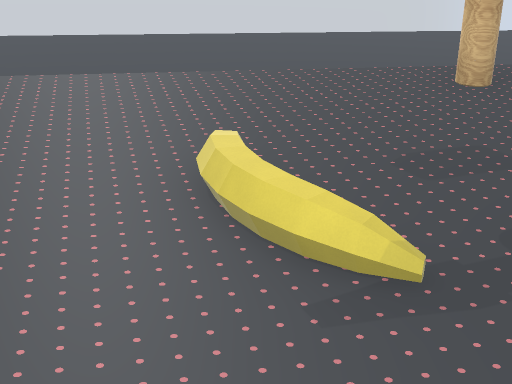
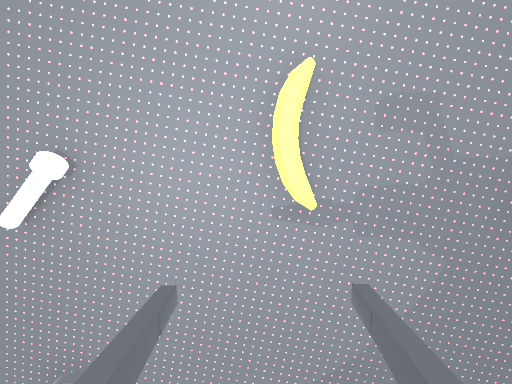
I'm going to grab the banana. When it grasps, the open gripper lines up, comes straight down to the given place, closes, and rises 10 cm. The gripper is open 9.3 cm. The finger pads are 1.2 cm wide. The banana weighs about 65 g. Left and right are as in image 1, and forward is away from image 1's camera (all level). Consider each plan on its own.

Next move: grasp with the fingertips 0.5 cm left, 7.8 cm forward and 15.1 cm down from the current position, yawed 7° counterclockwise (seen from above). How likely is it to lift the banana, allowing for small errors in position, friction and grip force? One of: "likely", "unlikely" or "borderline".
borderline

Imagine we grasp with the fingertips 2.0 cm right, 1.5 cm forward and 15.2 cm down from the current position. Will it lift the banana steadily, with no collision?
No

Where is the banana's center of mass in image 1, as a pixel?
[263, 188]

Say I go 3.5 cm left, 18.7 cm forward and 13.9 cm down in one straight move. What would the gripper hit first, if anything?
Nothing

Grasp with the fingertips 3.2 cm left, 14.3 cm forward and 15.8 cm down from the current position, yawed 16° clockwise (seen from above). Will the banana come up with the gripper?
Yes

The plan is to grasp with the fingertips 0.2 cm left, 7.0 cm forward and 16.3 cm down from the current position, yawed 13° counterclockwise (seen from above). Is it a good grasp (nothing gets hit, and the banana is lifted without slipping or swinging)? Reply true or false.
true

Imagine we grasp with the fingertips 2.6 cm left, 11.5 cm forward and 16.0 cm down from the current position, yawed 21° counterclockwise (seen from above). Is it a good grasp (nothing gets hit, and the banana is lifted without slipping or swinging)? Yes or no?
Yes

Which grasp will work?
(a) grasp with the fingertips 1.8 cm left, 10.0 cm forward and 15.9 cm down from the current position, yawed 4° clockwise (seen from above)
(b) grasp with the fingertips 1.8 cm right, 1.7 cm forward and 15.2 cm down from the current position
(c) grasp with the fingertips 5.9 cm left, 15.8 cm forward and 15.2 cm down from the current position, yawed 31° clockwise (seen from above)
(a)
